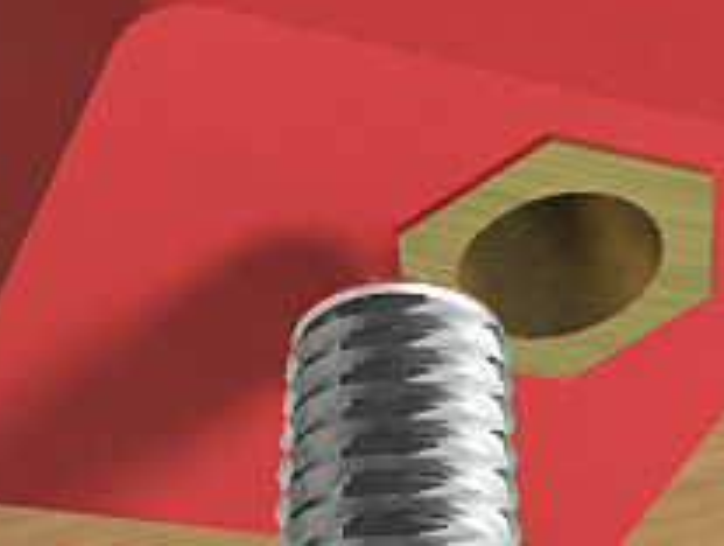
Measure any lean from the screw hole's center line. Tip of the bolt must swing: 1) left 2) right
1
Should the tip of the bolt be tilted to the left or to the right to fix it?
The tip should be tilted to the left.
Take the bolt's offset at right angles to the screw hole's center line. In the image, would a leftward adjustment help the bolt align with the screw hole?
No
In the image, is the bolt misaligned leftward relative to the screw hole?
Yes
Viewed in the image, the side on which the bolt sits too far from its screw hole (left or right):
Left
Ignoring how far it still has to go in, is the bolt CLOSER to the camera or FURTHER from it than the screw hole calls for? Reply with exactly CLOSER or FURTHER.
CLOSER
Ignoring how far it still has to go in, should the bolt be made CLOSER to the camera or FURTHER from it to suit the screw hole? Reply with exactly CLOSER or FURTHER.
FURTHER
